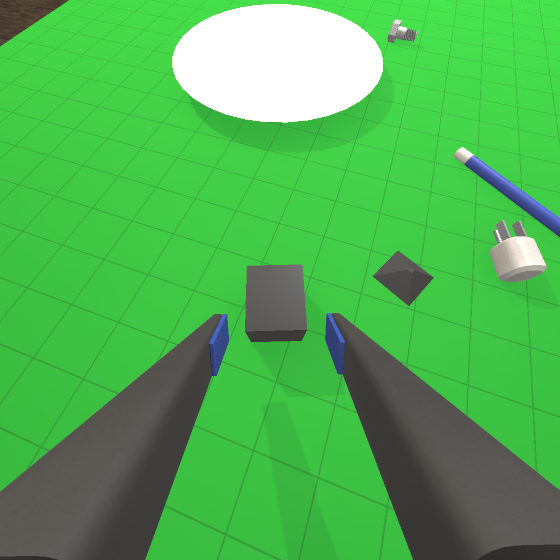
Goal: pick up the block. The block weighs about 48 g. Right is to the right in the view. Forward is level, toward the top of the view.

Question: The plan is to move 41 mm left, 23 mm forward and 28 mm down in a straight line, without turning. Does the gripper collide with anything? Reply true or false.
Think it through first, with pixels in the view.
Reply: Path of the gripper's tip: [277, 326] to [219, 302]
Height above the table: 41 mm to 12 mm
After 13 mm, a finger hits the block at [307, 329].
Answer: true
